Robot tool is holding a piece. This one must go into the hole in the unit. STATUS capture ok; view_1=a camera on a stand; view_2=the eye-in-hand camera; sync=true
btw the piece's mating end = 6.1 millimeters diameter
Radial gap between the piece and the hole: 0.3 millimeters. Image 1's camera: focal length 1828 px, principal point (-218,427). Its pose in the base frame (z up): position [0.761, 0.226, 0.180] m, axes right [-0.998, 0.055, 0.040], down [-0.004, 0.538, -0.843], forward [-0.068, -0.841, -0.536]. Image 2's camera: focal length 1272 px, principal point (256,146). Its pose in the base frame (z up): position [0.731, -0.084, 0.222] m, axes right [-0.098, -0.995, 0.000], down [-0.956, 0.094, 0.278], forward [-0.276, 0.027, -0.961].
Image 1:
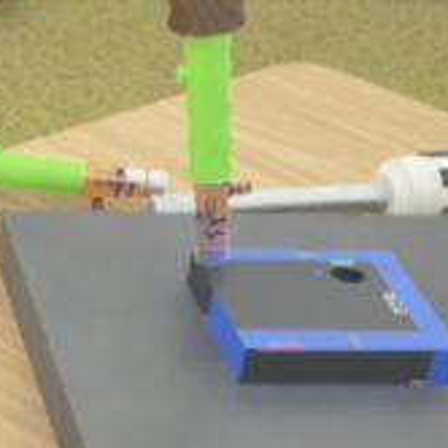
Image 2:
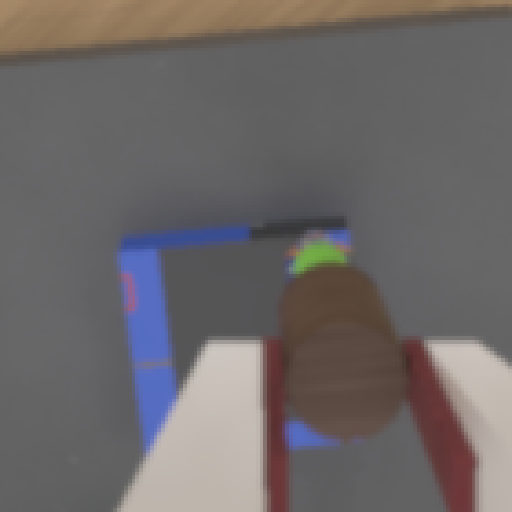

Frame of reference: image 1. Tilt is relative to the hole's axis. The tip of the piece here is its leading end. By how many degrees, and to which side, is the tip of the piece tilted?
10° to the right

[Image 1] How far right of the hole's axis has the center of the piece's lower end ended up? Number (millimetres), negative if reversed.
-26
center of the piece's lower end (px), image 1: (211,259)
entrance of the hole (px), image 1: (347,274)
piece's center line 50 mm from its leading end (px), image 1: (206,14)
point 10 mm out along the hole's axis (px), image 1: (358,228)
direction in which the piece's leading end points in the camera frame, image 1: [0.14, 0.84, 0.53]
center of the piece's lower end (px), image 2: (316,248)
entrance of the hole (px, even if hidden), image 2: (302,386)
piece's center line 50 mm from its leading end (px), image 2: (331,317)
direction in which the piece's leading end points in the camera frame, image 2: [0.01, -0.10, 1.00]
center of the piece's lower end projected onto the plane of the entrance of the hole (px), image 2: (315,246)
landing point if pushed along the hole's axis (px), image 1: (211,262)

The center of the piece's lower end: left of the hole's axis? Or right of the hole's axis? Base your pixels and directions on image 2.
right

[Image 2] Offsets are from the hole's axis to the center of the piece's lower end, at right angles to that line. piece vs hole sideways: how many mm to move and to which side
5 mm, left
